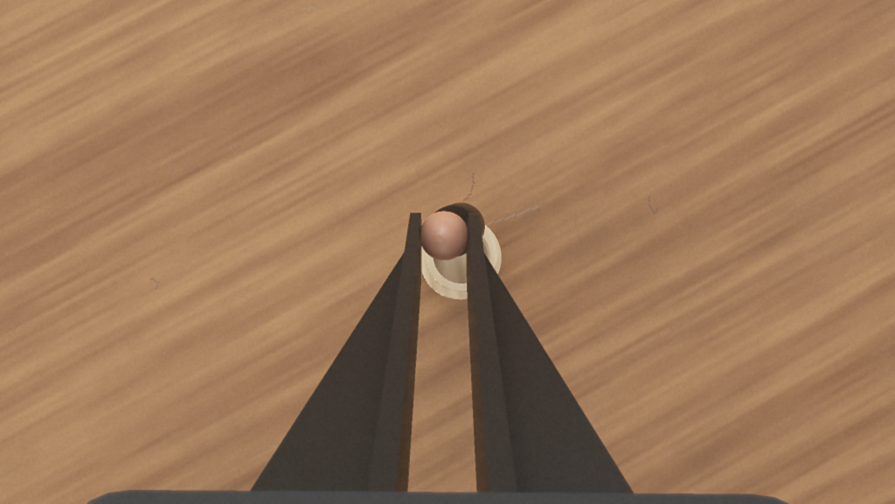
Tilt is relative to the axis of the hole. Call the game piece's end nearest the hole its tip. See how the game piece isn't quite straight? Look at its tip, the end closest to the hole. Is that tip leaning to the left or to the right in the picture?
Right
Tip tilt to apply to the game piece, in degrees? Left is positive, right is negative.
+11°
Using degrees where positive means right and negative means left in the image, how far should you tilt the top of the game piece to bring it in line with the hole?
11°
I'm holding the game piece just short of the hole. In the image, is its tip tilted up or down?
Up
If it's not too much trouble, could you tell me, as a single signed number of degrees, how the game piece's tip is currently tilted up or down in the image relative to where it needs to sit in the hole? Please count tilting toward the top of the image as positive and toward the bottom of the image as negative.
+12°
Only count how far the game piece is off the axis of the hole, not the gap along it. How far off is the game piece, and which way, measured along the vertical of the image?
7 mm toward the top
